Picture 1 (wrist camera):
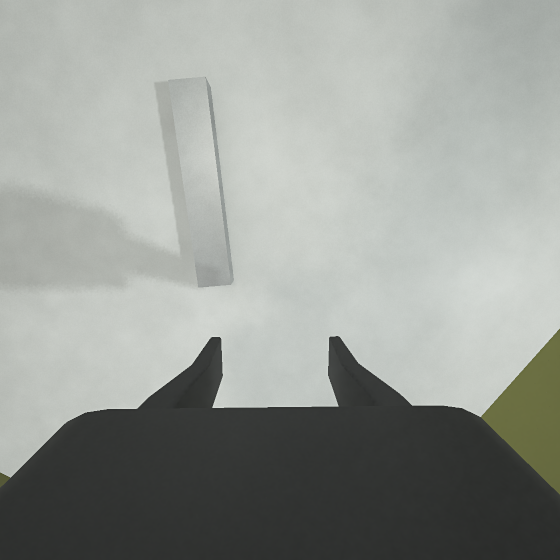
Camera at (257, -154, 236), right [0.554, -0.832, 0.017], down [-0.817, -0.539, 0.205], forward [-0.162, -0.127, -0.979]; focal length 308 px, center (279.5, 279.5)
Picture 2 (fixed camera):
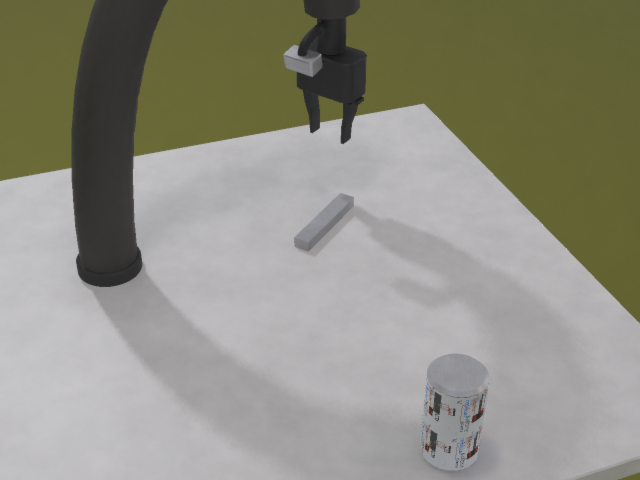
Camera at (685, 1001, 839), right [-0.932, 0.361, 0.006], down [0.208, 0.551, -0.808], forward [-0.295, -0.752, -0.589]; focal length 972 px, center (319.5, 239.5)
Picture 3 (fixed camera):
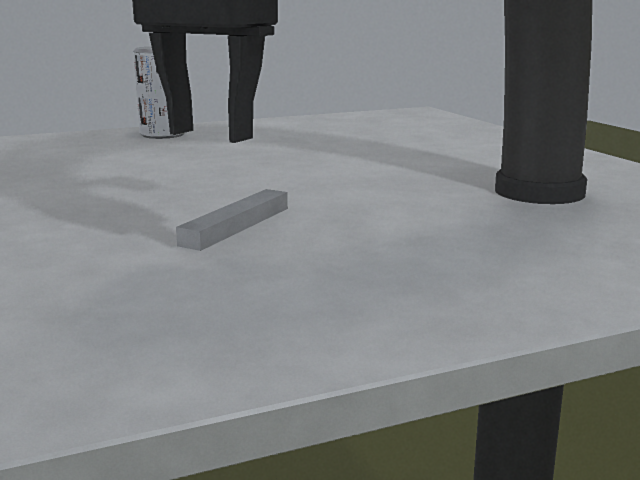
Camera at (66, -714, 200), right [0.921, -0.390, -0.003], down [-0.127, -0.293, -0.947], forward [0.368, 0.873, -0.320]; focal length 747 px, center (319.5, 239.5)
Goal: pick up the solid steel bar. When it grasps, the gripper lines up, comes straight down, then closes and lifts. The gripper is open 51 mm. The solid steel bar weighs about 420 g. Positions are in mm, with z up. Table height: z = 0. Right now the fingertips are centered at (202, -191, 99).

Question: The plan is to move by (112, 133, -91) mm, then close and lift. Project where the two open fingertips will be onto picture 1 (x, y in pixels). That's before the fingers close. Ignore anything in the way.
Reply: (160, 58) and (238, 59)

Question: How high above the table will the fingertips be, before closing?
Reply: 8 mm

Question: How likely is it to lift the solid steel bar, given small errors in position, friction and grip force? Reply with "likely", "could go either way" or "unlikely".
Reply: unlikely

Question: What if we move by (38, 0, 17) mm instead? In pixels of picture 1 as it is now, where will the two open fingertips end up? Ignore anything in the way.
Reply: (263, 304) and (389, 303)

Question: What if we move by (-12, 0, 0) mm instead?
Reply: (209, 376) and (314, 375)

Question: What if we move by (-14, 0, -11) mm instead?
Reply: (211, 368) and (309, 367)

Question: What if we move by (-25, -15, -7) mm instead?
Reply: (224, 403) and (322, 402)
